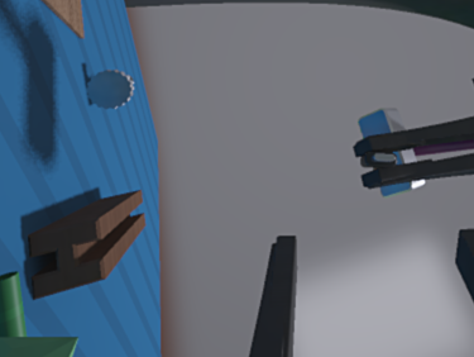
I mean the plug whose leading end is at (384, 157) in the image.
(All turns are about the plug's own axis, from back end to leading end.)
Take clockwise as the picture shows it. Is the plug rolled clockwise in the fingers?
Yes

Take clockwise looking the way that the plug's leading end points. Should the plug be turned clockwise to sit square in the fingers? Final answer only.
Yes

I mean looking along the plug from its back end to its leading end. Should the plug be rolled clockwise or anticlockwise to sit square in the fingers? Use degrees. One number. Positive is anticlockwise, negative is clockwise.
-15.7

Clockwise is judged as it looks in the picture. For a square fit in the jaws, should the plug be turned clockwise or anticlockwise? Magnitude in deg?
Anticlockwise, 15.7°
